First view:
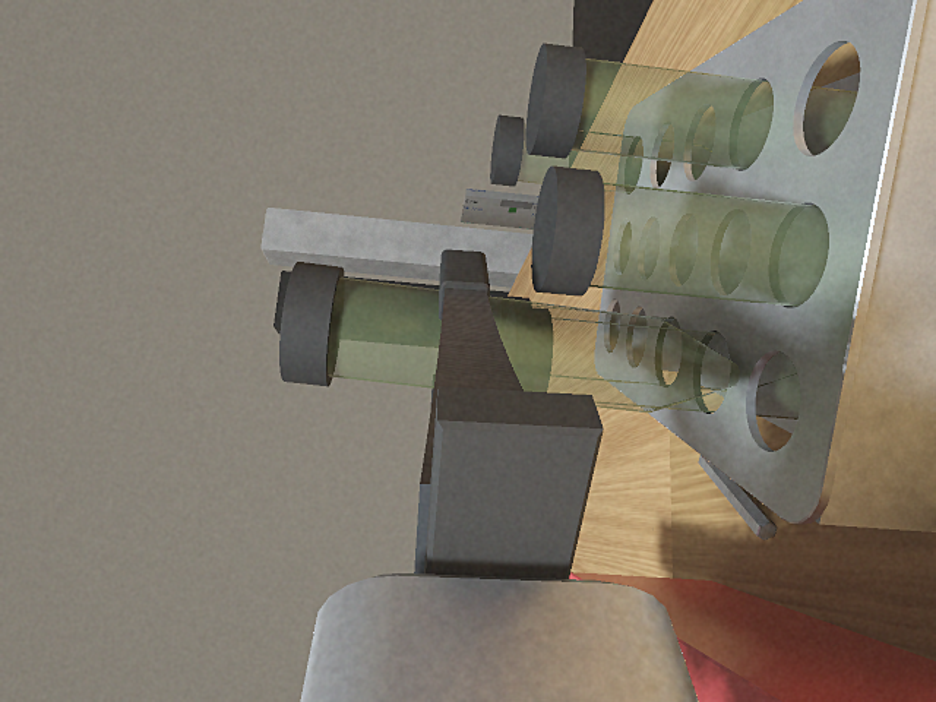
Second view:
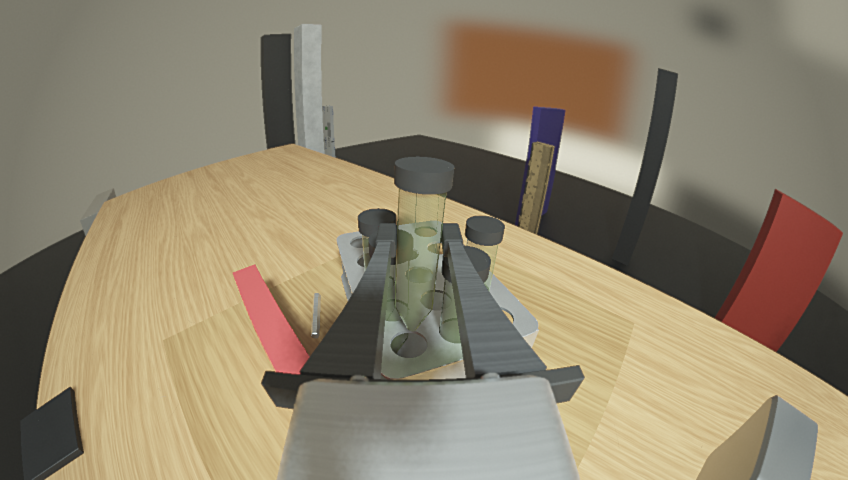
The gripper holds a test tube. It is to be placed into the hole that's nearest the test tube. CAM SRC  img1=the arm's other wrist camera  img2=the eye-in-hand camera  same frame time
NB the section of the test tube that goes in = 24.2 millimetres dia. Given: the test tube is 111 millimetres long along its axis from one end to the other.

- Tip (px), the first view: (733, 375)
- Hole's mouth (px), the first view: (771, 400)
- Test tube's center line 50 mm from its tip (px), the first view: (542, 352)
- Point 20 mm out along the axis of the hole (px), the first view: (693, 394)
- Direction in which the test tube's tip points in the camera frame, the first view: [0.99, 0.12, 0.10]
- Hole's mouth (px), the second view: (408, 343)
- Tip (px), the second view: (412, 328)
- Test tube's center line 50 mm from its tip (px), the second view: (416, 268)
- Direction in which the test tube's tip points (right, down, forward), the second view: [-0.08, 0.87, 0.49]
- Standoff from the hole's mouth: 7.4 mm
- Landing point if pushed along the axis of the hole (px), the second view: (411, 335)
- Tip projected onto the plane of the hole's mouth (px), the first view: (761, 377)

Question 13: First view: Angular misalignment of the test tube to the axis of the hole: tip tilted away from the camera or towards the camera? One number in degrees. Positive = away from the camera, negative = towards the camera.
1

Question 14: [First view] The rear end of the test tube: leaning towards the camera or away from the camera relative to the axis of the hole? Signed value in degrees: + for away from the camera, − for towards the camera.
-1

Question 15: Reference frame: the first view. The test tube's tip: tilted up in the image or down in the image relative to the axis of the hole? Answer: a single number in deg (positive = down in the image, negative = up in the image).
2

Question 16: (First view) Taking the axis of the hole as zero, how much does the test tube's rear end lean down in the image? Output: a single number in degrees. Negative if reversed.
-2

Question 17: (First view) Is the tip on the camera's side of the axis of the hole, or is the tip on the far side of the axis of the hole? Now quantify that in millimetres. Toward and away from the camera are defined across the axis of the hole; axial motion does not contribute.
Far side, 5.4 mm

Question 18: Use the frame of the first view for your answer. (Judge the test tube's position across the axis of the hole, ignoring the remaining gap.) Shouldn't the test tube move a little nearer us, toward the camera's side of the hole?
Yes

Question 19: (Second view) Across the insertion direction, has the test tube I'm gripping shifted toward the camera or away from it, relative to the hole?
It has shifted away from the camera.
